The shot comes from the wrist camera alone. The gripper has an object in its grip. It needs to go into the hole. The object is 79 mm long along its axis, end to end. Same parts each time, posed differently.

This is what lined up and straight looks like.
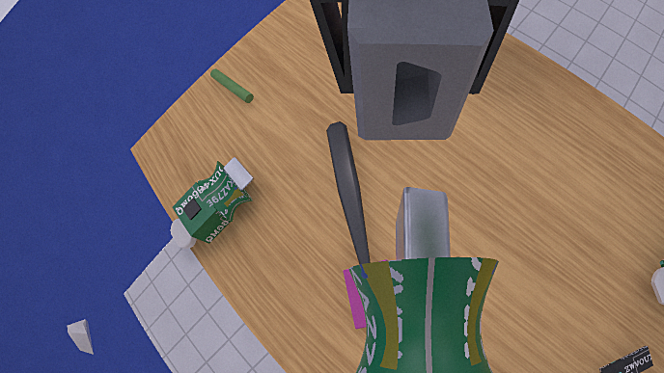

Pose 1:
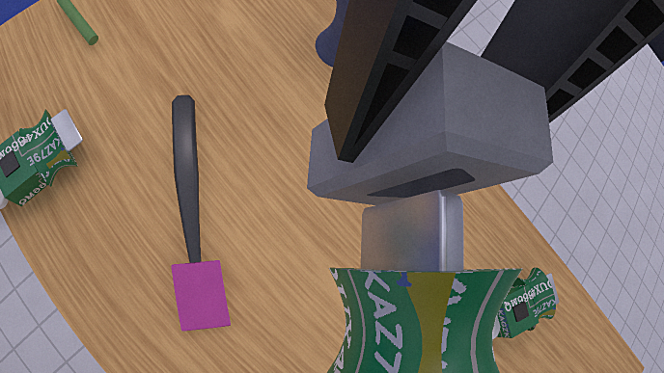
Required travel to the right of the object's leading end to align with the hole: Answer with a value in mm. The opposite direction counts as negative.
1.6
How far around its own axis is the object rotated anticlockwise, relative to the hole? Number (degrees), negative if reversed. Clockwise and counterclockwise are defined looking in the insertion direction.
3
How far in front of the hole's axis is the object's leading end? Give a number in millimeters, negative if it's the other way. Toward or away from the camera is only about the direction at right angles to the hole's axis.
1.4
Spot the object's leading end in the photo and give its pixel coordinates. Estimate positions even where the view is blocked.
(413, 202)
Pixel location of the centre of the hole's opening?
(422, 187)

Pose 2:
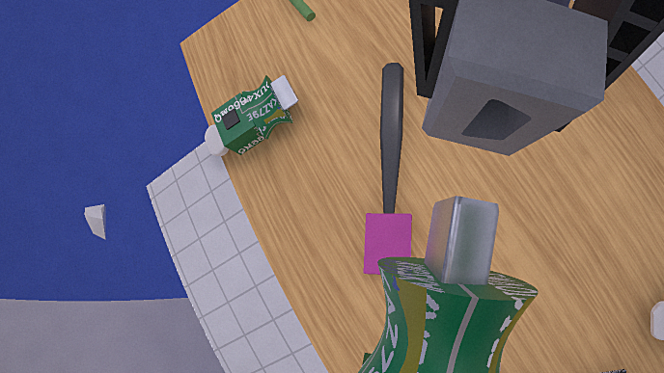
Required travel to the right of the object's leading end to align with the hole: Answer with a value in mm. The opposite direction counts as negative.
2.4
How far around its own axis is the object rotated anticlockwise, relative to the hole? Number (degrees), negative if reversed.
0
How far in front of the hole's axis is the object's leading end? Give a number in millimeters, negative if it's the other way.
5.5
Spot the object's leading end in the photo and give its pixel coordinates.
(464, 202)
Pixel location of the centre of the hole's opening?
(494, 125)

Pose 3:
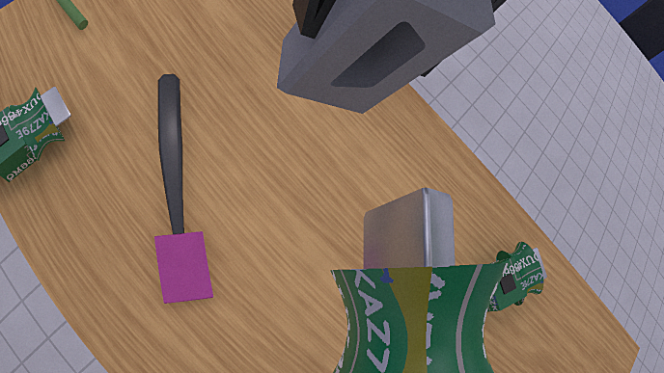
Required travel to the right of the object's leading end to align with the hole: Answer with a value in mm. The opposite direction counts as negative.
-5.0
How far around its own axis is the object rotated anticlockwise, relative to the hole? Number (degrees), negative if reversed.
11
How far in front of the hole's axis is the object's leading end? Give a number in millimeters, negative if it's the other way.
-3.8
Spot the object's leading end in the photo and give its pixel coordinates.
(407, 203)
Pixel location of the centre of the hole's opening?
(379, 62)

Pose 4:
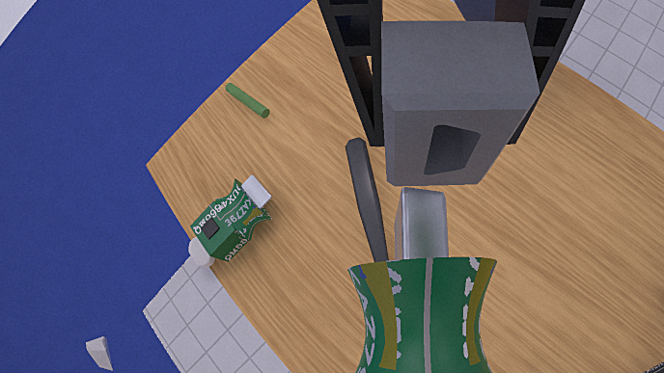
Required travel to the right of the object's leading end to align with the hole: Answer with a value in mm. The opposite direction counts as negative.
6.8
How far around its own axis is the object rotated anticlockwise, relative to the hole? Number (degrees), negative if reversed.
-2
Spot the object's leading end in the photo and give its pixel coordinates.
(417, 205)
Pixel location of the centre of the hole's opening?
(450, 153)

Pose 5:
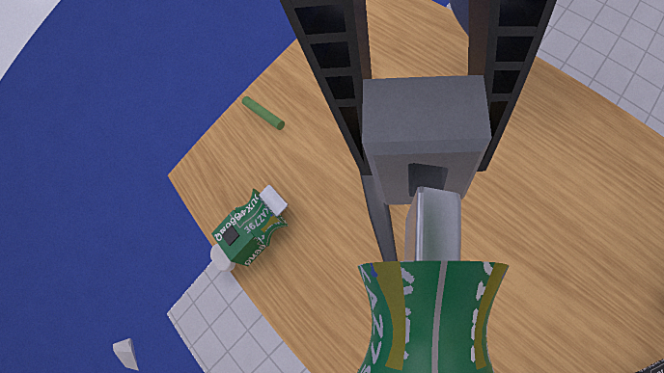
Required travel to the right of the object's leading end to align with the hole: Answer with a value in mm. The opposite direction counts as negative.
-0.7
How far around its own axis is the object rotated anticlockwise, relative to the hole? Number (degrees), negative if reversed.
-5
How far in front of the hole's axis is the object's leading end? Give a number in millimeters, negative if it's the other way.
17.9
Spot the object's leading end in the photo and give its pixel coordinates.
(431, 204)
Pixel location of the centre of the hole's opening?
(427, 181)
